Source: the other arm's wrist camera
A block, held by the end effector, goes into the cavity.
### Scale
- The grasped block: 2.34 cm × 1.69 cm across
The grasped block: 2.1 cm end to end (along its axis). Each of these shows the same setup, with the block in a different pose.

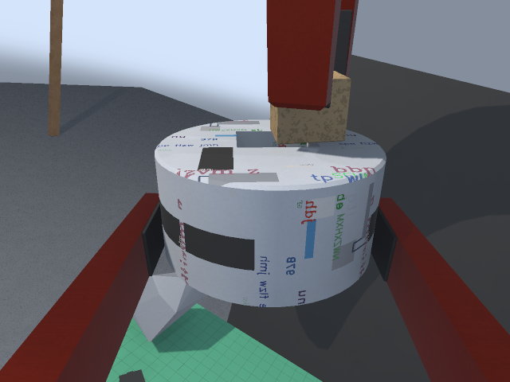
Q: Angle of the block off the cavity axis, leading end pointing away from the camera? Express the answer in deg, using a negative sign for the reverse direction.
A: 3

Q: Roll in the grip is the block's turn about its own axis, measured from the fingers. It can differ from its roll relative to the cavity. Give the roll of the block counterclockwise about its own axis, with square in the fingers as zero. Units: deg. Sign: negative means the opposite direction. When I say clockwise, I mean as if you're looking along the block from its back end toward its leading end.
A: 28

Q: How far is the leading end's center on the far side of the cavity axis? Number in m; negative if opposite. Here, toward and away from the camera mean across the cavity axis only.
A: 0.002

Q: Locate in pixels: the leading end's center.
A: (305, 135)

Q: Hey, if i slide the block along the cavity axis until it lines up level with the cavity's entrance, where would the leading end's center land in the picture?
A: (305, 138)

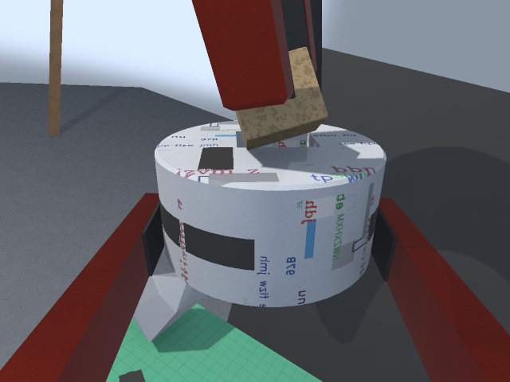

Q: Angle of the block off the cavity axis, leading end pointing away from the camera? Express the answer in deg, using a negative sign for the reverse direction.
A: -26

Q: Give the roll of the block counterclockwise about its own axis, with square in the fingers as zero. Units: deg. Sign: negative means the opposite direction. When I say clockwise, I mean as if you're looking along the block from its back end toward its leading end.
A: 31

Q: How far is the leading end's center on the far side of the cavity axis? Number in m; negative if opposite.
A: -0.020

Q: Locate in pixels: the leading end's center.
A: (284, 135)

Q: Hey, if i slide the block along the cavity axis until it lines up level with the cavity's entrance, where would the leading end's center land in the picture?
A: (283, 156)

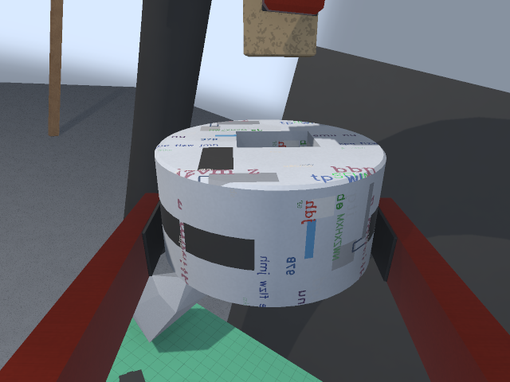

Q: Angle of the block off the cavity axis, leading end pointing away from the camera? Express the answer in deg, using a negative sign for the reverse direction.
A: -5

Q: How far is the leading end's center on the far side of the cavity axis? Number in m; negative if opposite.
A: 0.007

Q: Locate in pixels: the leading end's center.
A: (279, 56)

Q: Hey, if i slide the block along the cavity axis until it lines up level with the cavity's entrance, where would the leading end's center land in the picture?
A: (276, 133)

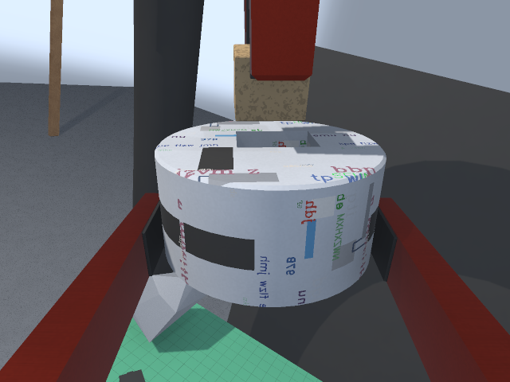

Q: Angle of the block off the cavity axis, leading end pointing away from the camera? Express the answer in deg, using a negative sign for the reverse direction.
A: 10

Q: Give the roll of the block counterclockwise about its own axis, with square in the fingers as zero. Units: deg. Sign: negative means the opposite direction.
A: 0

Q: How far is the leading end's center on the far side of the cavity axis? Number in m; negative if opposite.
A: 0.002

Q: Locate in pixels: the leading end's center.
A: (267, 112)

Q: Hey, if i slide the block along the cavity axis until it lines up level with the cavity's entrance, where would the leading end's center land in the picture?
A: (267, 137)

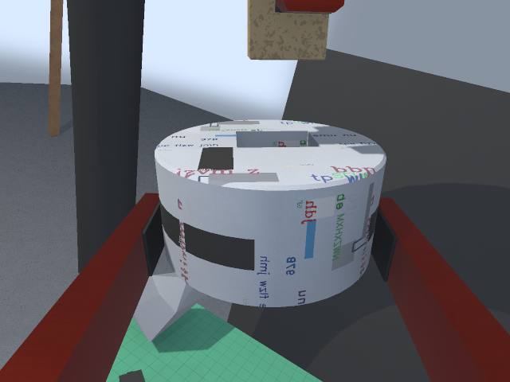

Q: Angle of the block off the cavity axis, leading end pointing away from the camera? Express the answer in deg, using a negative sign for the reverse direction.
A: 0

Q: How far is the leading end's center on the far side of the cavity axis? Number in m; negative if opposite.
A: 0.001

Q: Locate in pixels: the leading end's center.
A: (284, 58)

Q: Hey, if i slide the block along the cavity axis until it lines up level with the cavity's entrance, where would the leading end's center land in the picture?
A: (280, 138)

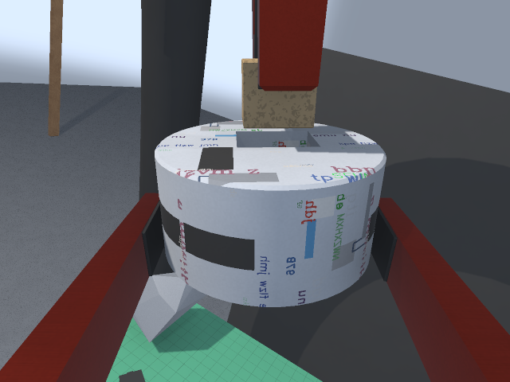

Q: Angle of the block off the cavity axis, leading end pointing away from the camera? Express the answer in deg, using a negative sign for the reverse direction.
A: 0

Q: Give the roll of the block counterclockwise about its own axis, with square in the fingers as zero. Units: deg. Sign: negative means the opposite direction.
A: 0

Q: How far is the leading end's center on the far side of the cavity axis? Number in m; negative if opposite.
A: 0.000

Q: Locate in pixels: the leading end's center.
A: (275, 122)

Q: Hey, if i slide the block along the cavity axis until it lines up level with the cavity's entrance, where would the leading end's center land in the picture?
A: (275, 138)

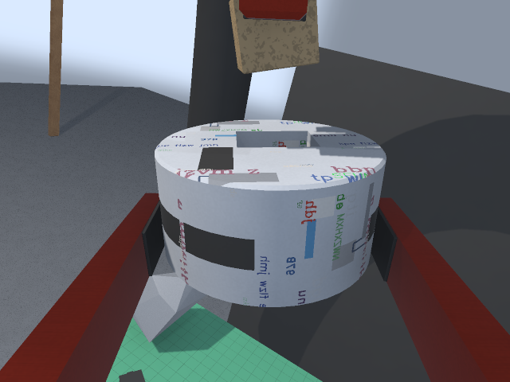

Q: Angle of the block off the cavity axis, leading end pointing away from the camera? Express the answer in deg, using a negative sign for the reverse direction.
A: 1

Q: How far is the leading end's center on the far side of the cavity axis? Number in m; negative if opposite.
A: -0.003

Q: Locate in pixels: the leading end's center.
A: (276, 66)

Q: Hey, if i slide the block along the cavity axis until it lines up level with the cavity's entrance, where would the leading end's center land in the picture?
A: (273, 141)

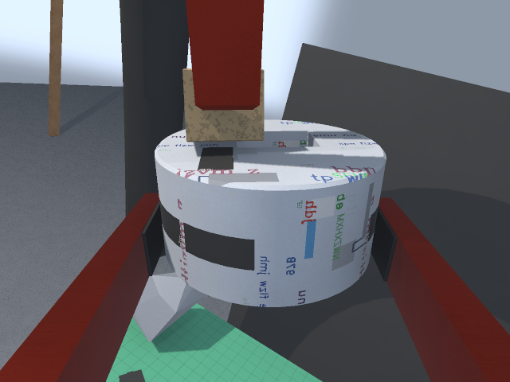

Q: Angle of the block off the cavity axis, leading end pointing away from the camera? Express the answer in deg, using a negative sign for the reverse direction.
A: -9

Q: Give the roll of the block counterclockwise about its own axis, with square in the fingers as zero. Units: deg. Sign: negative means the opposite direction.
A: 4

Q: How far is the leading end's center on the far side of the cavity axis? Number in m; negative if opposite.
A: -0.012

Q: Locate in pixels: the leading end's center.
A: (224, 138)

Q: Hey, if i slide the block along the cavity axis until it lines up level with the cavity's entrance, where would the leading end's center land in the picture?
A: (224, 147)
